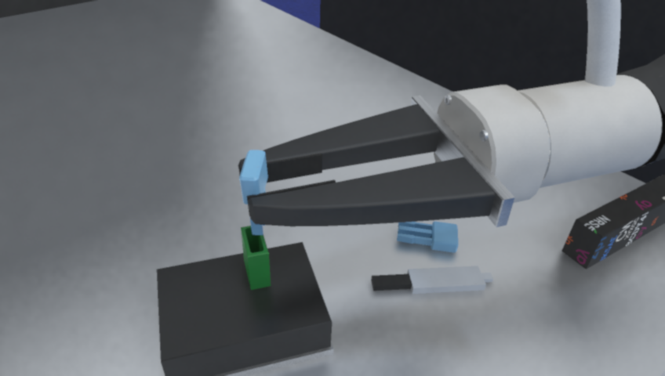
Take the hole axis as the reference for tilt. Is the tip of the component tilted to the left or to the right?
The tip is tilted to the right.

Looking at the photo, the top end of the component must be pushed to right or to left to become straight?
right

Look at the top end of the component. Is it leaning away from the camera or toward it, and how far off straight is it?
Toward the camera, 4 degrees

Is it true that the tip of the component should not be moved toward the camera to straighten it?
No

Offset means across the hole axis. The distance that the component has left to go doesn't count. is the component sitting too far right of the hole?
yes

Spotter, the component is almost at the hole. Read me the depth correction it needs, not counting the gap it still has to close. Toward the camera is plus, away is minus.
+1.1 mm

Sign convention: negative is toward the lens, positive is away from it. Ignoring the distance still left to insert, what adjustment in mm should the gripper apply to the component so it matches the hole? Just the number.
-1.1

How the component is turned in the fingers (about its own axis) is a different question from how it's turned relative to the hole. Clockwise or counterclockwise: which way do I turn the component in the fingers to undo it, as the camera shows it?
counterclockwise

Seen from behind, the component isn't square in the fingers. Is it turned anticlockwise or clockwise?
clockwise

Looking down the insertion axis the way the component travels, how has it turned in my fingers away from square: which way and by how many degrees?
Clockwise, 21 degrees

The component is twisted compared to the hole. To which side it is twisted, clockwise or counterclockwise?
Clockwise

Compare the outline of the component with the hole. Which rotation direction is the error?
Clockwise
